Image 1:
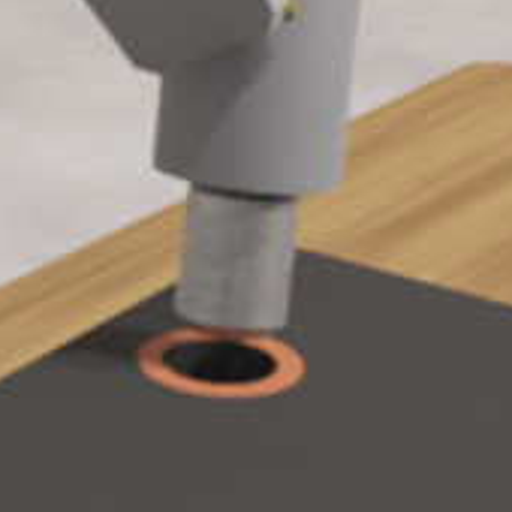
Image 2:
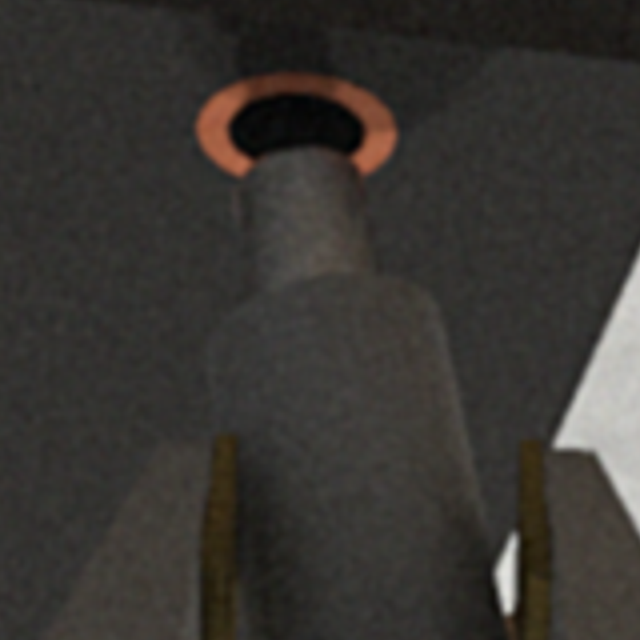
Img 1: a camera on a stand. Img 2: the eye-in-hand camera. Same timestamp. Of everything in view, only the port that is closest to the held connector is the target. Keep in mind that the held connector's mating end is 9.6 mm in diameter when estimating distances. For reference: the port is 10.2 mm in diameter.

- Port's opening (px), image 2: [296, 132]
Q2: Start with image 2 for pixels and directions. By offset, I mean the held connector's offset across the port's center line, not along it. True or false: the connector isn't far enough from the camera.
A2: False
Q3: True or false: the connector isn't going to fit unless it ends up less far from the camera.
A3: True
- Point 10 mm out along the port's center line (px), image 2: [291, 250]
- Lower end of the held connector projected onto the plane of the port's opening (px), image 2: [296, 137]
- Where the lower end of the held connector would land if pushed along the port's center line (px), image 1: [226, 363]
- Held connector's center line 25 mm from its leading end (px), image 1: [258, 49]
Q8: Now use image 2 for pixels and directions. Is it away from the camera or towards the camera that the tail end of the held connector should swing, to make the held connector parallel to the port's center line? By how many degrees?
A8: Away, 2°
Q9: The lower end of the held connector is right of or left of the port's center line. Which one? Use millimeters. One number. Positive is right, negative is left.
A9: 0.0
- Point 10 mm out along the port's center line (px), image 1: [226, 256]
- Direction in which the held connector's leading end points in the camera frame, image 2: [-0.17, -0.72, 0.67]
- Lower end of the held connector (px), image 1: [228, 331]
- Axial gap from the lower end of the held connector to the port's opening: 3.1 mm
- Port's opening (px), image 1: [220, 362]
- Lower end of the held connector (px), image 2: [294, 172]
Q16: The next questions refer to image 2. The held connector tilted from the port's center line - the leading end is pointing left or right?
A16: Left
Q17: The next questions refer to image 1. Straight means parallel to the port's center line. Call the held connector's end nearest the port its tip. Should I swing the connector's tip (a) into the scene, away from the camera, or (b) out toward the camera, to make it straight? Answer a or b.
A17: a
